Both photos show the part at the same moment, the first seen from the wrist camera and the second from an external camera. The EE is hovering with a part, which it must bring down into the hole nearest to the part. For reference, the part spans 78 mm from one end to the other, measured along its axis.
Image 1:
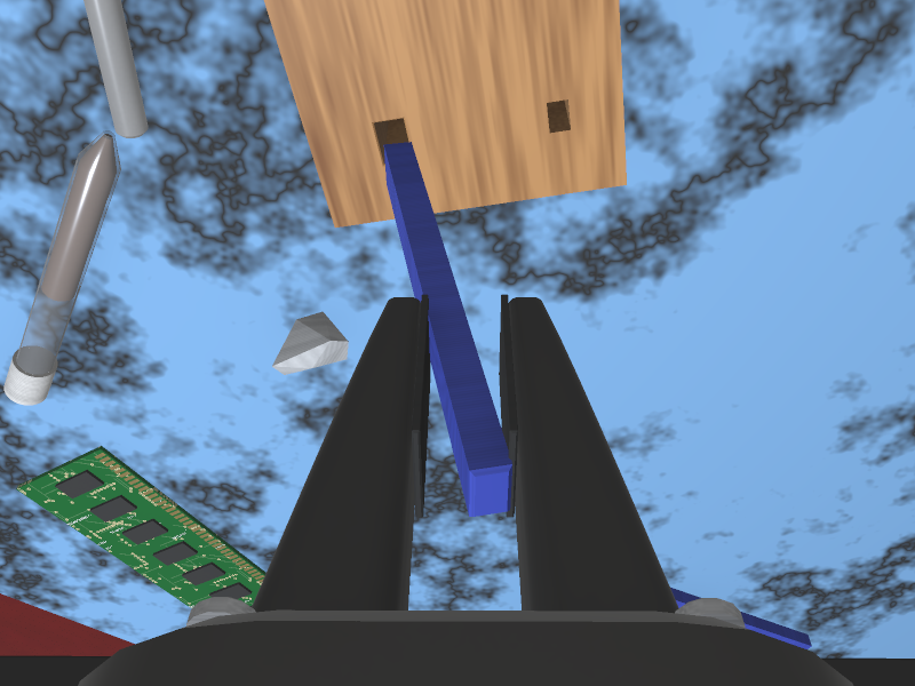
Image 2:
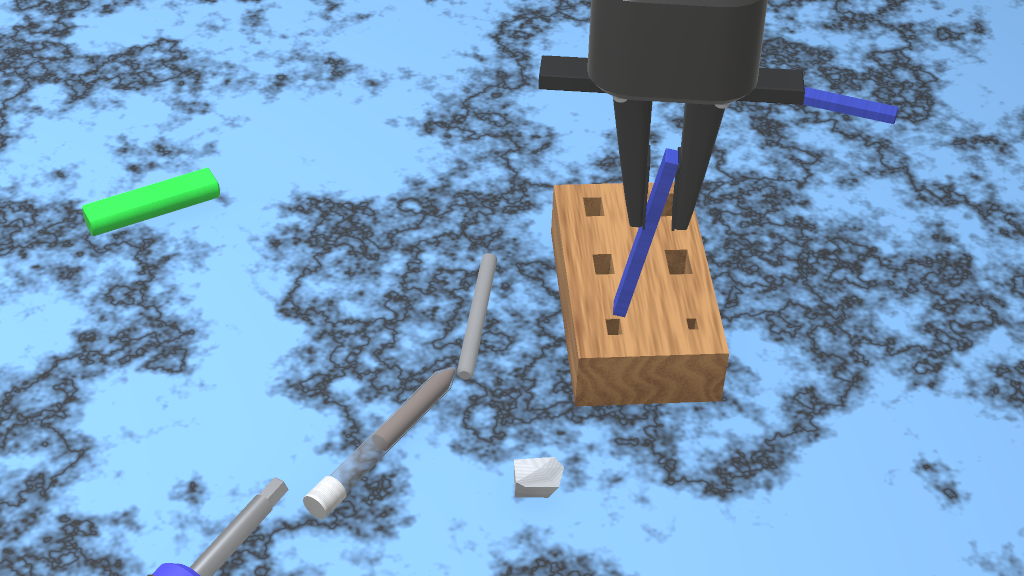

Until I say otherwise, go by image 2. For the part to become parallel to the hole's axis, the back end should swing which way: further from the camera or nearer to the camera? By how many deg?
1.4° nearer

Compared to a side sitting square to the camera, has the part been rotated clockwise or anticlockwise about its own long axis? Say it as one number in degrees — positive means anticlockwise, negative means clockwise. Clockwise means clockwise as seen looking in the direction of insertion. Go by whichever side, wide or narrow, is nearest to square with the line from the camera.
10.8

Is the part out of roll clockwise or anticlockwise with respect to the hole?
clockwise

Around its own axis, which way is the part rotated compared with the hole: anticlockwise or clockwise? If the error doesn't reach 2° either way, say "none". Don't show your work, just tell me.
clockwise

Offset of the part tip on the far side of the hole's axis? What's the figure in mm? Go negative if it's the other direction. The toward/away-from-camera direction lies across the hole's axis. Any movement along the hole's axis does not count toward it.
0.7

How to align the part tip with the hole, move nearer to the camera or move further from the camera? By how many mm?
0.7 mm nearer

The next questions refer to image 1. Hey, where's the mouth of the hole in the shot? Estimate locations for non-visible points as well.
(393, 142)

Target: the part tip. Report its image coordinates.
(398, 162)

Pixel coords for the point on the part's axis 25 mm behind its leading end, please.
(419, 238)

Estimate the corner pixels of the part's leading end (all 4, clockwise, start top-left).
(386, 145), (408, 143), (409, 178), (389, 180)

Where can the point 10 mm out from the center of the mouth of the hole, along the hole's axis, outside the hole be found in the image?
(391, 170)

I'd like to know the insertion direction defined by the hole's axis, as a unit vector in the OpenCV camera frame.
[-0.01, -0.67, 0.75]

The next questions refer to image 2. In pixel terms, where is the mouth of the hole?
(614, 326)

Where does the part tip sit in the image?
(618, 310)

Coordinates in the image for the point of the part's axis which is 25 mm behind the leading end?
(635, 263)

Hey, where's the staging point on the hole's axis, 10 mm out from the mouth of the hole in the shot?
(615, 308)

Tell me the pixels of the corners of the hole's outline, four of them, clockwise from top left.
(605, 318), (619, 318), (622, 334), (608, 334)

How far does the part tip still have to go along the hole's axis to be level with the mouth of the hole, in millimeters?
8.4 mm

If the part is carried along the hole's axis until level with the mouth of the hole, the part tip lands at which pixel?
(617, 325)

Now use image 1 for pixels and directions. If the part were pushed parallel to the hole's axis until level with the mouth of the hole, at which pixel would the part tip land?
(400, 139)
